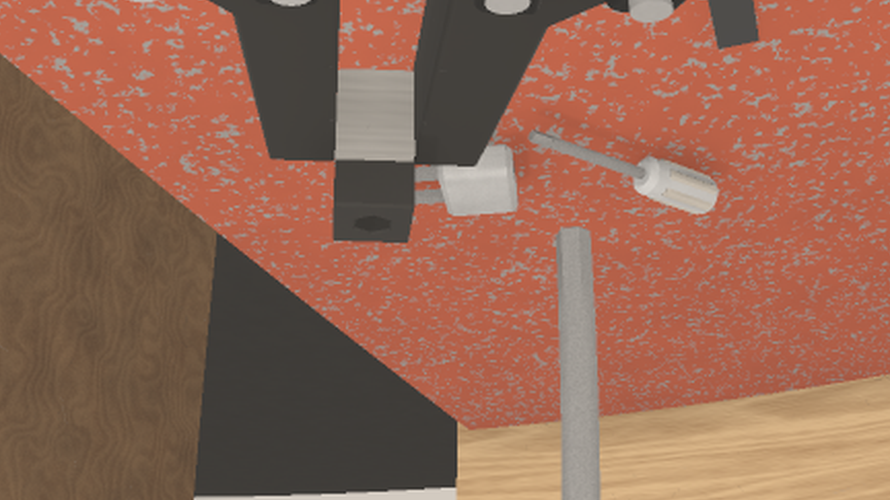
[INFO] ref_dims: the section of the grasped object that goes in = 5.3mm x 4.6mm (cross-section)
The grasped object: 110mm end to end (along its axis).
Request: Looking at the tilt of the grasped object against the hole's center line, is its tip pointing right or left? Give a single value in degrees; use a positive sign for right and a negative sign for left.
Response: 0.9
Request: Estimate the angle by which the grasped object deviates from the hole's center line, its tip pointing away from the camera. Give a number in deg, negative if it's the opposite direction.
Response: -4.6
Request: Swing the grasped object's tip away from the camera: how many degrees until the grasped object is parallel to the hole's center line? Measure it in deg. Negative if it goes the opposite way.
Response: 4.6
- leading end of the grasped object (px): (572, 231)
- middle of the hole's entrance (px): (372, 225)
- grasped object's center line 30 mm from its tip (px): (580, 433)
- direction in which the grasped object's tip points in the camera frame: [0.05, -0.91, 0.42]
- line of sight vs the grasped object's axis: 69.4°
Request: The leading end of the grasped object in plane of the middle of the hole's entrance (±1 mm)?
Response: yes
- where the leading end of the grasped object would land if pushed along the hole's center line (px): (572, 229)
